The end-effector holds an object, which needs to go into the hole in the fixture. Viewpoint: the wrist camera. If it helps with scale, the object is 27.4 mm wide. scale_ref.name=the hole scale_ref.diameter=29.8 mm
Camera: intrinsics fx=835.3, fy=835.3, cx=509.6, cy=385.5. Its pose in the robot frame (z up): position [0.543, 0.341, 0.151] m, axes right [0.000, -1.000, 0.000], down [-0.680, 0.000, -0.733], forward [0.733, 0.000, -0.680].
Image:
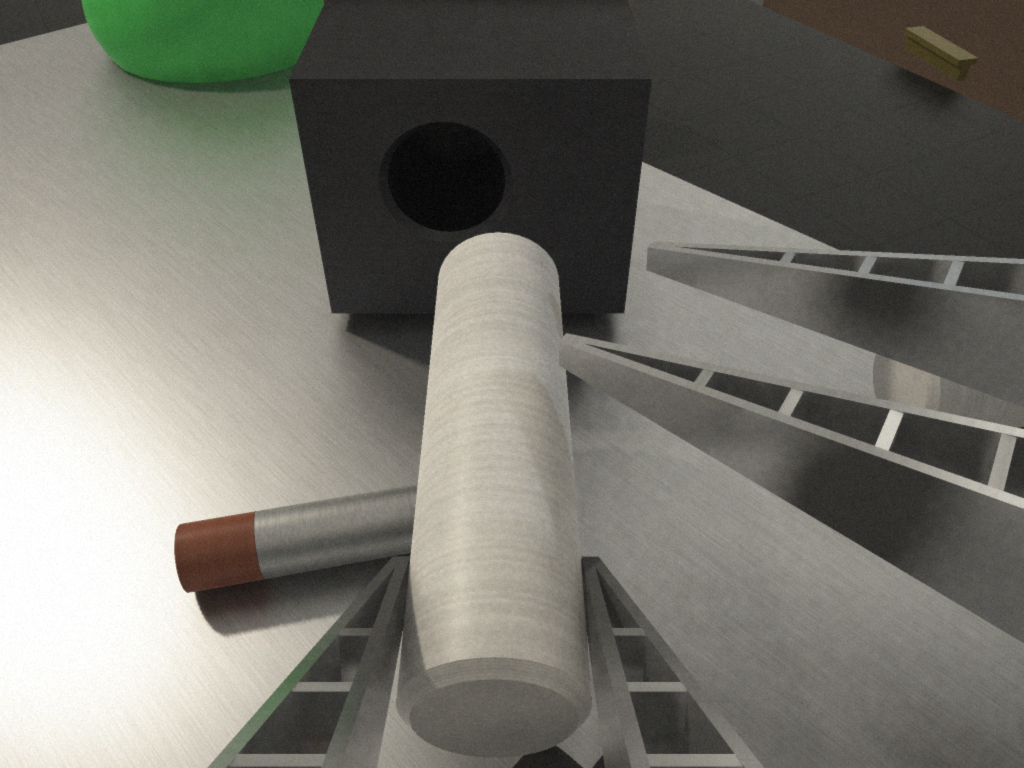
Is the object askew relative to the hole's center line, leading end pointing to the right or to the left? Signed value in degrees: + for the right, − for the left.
0

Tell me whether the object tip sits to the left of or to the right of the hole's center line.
right

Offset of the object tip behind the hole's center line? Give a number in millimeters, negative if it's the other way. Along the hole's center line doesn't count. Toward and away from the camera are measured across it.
5.3

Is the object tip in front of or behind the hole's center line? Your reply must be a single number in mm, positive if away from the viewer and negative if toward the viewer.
5.3

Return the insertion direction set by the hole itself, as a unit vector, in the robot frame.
[1.00, 0.00, 0.00]

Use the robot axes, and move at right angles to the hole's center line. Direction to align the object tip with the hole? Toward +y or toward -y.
+y

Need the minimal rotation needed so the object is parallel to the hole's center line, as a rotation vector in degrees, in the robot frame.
[0, 0, 0]

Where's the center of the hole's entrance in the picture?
(446, 185)

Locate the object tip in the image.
(498, 279)

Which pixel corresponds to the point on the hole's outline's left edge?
(386, 180)

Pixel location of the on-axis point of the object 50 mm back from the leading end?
(497, 437)

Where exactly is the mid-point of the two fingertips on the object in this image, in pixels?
(495, 571)

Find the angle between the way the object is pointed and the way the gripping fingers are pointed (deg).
28°

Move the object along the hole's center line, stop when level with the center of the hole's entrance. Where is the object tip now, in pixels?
(499, 207)
